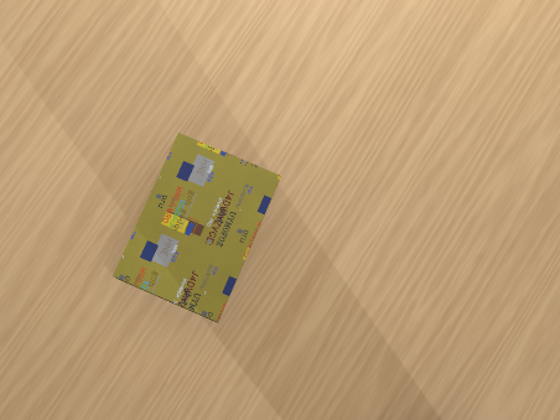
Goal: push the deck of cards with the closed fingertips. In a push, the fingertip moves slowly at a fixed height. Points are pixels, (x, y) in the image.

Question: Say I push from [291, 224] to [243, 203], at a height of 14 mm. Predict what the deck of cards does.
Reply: It slides, and turns counterclockwise by about 20° (seen from above).
